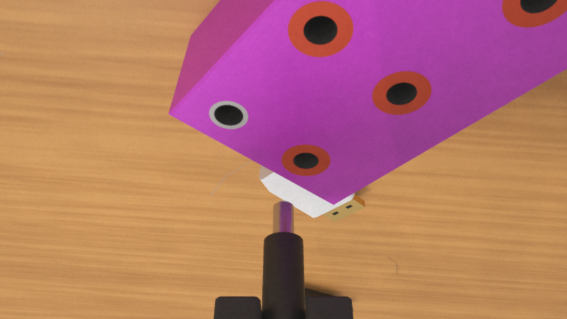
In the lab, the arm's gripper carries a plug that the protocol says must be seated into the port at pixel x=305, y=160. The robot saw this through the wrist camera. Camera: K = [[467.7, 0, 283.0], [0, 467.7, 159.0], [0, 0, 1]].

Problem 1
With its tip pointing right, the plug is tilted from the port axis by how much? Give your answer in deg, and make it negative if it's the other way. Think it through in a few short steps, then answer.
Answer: Tip at (283, 204)
30 mm back along its center line: (283, 317)
If it were straight, that would be at (277, 316)
The difference has a component of 5.7 px right
At about 4.48 px/mm, that's 5.7 / 4.48 = 1.3 mm
Its rear end leans asin(1.3 / 30) = 2° that way, so its tip points left
So: -2

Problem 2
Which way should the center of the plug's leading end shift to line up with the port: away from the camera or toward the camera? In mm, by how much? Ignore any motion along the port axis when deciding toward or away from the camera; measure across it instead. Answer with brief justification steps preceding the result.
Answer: Tip at (283, 204), port at (305, 160)
Gap along the axis ≈ 0.2 mm
Pushed straight in, it lands at (283, 203)
Its miss has a component of 43.5 px away from the camera
Scale that way ≈ 2.43 px/mm
Offset = 43.5 / 2.43 = 17.9 mm
So: Toward, 17.9 mm
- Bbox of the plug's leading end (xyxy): [276, 200, 290, 208]
